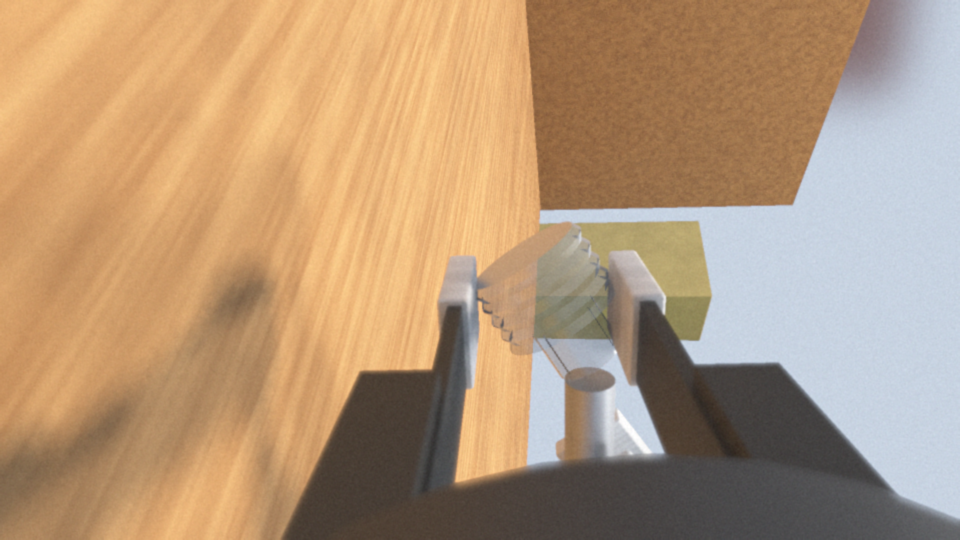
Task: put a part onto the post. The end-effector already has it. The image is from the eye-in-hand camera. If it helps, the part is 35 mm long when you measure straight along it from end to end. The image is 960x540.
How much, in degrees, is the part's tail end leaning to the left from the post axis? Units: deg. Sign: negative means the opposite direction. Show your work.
Leading end at (589, 357)
30 mm back along its center line: (532, 271)
If it were straight, that would be at (591, 256)
The difference has a component of 59.5 px to the left
At about 3.77 px/mm, that's 59.5 / 3.77 = 15.8 mm
Its tail end leans asin(15.8 / 30) = 32° that way, so its leading end points to the right
So: 32

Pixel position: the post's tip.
(589, 379)

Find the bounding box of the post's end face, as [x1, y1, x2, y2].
[564, 367, 615, 392]

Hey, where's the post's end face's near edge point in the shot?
(589, 392)

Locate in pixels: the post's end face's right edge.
(615, 380)

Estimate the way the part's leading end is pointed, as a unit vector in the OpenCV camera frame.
[0.56, 0.81, 0.18]

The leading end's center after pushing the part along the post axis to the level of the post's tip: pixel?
(589, 379)

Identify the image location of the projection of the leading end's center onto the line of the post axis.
(590, 358)

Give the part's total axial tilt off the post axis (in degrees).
32°
